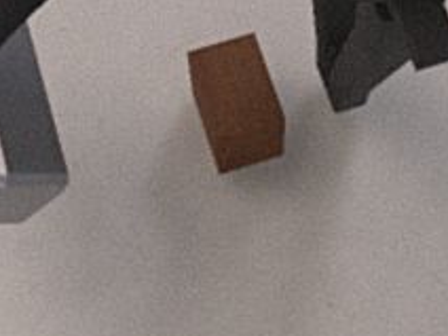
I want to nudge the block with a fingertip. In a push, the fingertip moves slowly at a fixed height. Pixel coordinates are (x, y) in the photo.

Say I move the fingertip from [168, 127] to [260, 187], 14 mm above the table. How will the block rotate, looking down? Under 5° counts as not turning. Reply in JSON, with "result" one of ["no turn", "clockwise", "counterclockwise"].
{"result": "counterclockwise"}
